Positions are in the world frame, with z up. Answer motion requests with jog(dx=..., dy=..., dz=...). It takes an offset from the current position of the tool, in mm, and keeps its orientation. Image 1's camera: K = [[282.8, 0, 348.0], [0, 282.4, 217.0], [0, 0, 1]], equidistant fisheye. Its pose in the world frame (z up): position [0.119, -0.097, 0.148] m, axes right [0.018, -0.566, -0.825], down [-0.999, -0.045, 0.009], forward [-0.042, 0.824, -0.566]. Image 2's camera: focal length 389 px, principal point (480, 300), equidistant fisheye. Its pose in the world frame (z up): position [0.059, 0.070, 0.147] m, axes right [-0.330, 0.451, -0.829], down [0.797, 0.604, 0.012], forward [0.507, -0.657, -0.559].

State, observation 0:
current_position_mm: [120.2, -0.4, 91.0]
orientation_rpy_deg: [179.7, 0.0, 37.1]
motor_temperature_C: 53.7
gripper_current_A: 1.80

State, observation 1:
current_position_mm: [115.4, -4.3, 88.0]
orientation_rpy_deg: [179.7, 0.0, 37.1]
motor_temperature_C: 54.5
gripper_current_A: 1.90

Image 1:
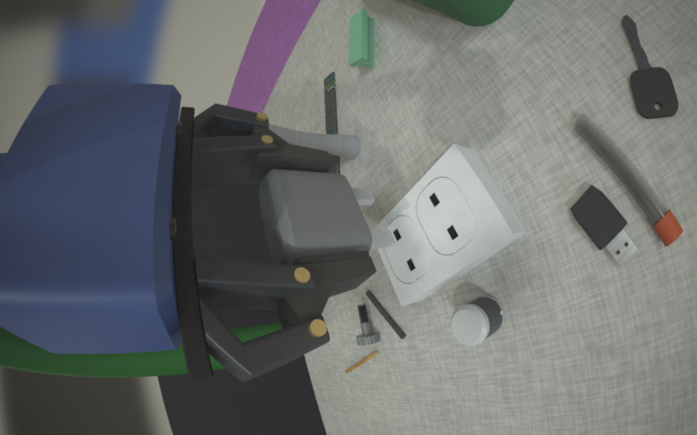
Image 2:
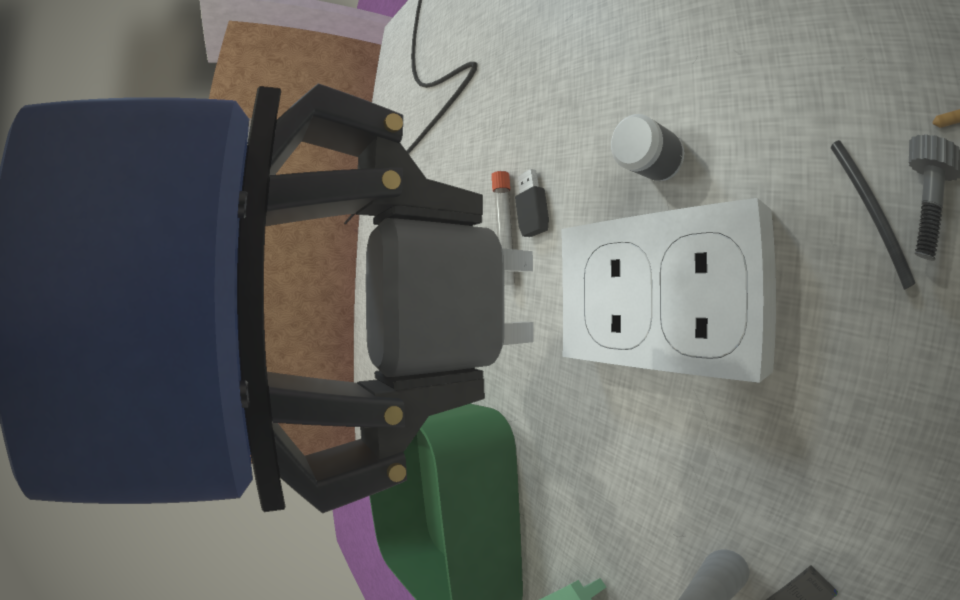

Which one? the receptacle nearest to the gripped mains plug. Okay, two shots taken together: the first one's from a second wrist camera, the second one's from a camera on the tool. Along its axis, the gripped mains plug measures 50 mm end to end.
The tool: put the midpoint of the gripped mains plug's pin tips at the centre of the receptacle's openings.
jog(dx=0.2, dy=-0.3, dz=-46.1)

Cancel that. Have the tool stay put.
jog(dx=0.0, dy=0.0, dz=0.0)
